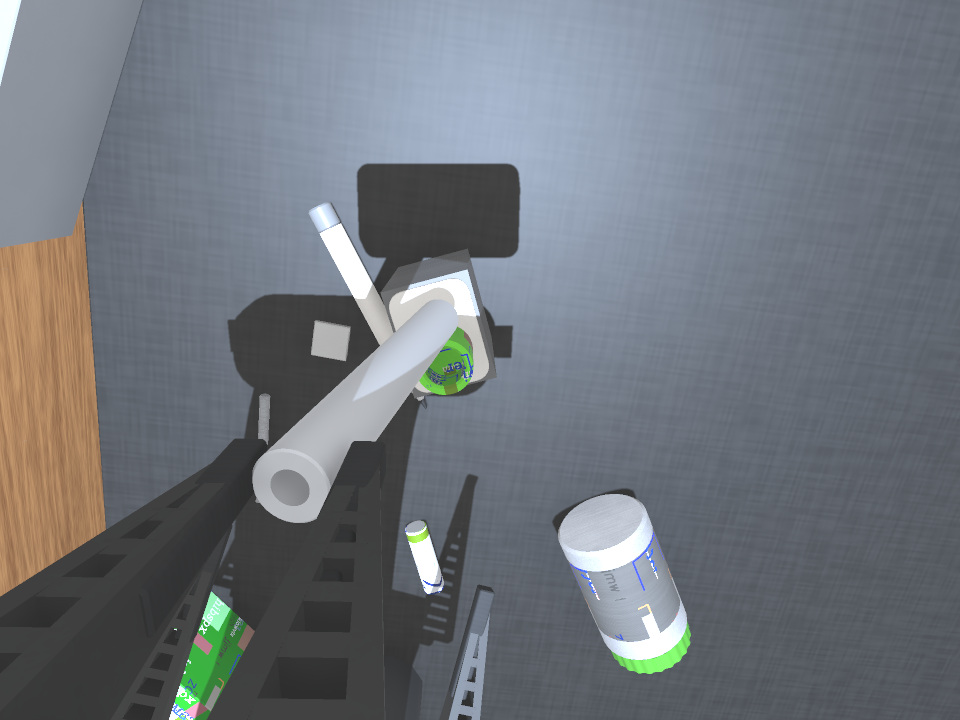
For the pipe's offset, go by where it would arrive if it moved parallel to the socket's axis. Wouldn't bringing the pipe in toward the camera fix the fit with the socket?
No

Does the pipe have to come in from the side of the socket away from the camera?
No

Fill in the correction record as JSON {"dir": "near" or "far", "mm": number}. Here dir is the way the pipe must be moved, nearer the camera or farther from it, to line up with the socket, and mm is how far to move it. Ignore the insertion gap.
{"dir": "far", "mm": 28}

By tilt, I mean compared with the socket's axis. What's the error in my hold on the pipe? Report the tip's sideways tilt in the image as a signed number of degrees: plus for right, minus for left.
9.4°

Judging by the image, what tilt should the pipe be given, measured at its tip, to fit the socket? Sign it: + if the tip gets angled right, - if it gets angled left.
-9.4°

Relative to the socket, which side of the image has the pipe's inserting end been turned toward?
Right

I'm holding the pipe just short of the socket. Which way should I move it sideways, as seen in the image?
Right.
